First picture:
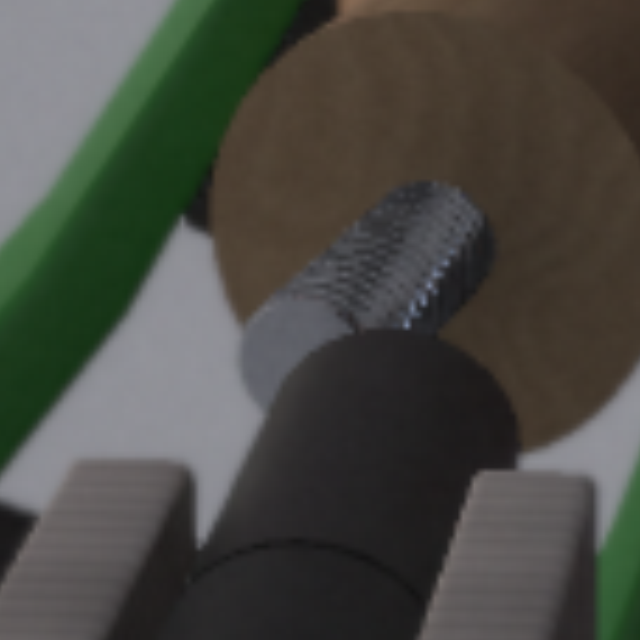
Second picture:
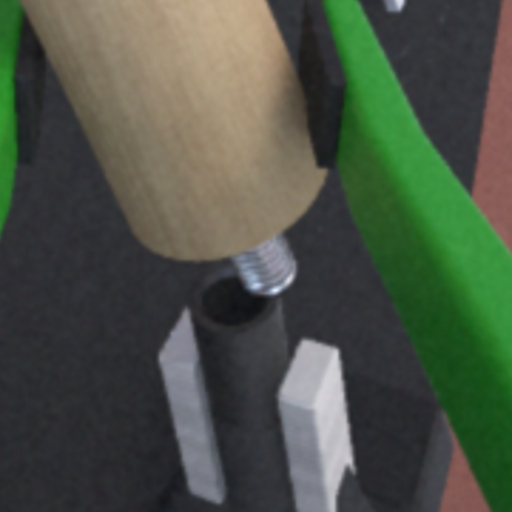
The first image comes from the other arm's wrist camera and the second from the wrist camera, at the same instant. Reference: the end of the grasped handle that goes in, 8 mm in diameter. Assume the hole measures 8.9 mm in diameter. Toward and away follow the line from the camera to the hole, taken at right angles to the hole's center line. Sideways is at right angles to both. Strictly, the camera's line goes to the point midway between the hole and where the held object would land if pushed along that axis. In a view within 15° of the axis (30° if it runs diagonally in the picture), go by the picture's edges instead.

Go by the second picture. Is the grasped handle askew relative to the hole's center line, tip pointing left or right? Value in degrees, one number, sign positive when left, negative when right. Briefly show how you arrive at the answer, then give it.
Tip at x=269, y=273
30 mm back along its center line: x=192, y=105
If it were straight, that would be at x=240, y=95
The difference has a component of 48.6 px left
At about 7.89 px/mm, that's 48.6 / 7.89 = 6.2 mm
Its back end leans asin(6.2 / 30) = 12° that way, so its tip points right
=> -12
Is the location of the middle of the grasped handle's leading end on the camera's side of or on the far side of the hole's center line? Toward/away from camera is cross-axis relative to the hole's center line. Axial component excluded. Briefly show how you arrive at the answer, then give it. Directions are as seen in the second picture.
Tip at x=269, y=273, hole at x=232, y=295
Gap along the axis ≈ 4.8 mm
Pushed straight in, it lands at x=273, y=299
Its miss has a component of 9.2 px towards the camera
Scale that way ≈ 5.62 px/mm
Offset = 9.2 / 5.62 = 1.6 mm
=> camera's side
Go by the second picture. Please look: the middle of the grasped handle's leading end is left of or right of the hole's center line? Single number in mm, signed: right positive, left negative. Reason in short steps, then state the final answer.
Tip at x=269, y=273, hole at x=232, y=295
Gap along the axis ≈ 4.8 mm
Pushed straight in, it lands at x=273, y=299
Its miss has a component of 39.9 px right
Scale that way ≈ 7.11 px/mm
Offset = 39.9 / 7.11 = 5.6 mm
=> 5.6
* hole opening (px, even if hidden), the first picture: x=394, y=442
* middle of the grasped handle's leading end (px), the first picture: x=304, y=367
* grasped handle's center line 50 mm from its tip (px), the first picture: x=612, y=68
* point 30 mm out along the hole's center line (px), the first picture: x=498, y=179
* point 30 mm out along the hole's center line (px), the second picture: x=200, y=124
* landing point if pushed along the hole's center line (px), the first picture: x=282, y=415
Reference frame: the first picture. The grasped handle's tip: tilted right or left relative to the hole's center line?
left
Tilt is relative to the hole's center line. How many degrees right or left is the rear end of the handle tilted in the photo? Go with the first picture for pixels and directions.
12° right.
